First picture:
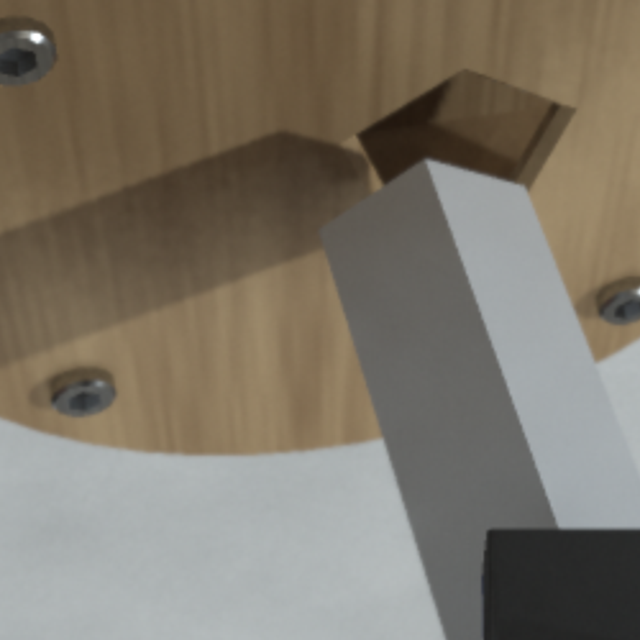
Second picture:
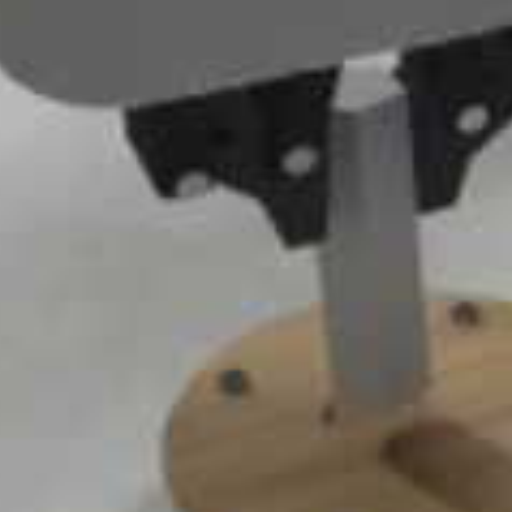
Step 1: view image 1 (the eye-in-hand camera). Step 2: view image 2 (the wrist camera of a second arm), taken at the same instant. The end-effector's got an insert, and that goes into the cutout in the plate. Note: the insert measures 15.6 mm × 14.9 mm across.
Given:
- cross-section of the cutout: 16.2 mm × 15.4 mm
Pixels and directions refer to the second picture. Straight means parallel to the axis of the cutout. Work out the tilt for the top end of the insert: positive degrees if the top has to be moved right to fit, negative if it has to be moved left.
+2°
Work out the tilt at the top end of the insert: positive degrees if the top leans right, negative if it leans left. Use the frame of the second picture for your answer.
-2°
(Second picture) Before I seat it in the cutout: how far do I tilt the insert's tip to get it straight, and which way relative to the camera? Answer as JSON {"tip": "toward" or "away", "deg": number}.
{"tip": "away", "deg": 3}
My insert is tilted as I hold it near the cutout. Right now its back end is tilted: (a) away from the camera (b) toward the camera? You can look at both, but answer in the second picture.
a
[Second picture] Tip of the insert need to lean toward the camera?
No
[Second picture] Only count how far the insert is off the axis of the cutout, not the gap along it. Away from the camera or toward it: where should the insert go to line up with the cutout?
Away from it
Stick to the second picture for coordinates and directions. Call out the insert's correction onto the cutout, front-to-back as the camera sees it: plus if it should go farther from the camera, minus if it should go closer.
+4 mm
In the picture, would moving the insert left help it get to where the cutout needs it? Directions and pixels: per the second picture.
Yes
